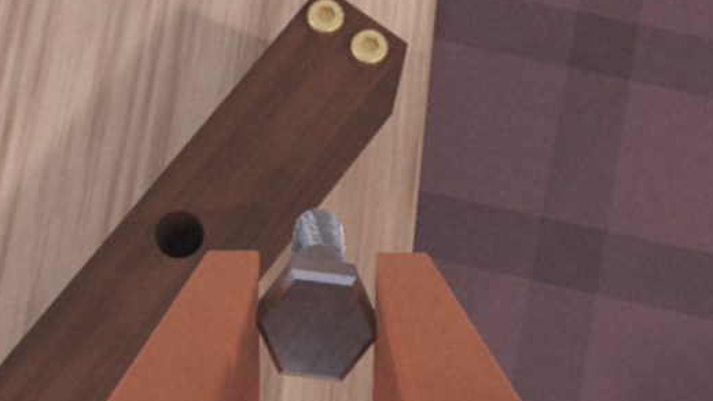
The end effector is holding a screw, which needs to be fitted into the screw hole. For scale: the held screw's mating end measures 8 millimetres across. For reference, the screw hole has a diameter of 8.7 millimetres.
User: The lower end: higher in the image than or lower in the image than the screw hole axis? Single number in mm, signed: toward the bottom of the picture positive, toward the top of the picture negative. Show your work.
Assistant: Lower end at (318, 231), screw hole at (179, 234)
Gap along the axis ≈ 10.8 mm
Pushed straight in, it lands at (317, 246)
Its miss has a component of 11.6 px toward the bottom of the picture
Scale that way ≈ 5.52 px/mm
Offset = 11.6 / 5.52 = 2.1 mm
Answer: 2.1

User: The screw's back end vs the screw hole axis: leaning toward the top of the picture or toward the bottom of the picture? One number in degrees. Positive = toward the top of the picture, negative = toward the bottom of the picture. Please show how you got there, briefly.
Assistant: Lower end at (318, 231)
50 mm back along its center line: (317, 325)
If it were straight, that would be at (321, 118)
The difference has a component of 194.0 px toward the bottom of the picture
At about 8.55 px/mm, that's 194.0 / 8.55 = 22.7 mm
Its back end leans asin(22.7 / 50) = 27° that way, so its lower end points toward the top of the picture
Answer: -27

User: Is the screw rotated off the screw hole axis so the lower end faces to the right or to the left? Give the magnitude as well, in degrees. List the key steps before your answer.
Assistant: Lower end at (318, 231)
50 mm back along its center line: (317, 325)
If it were straight, that would be at (321, 118)
The difference has a component of 3.8 px to the left
At about 8.86 px/mm, that's 3.8 / 8.86 = 0.4 mm
Its back end leans asin(0.4 / 50) = 0° that way
Answer: 0°

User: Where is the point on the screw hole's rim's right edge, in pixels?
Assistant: (204, 234)

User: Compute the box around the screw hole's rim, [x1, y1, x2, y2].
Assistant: [154, 210, 204, 258]

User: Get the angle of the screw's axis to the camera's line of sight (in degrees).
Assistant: 12°

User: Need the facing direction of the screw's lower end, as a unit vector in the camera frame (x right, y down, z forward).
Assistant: [-0.01, -0.23, 0.97]

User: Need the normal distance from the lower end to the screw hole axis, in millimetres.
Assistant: 24.4 mm
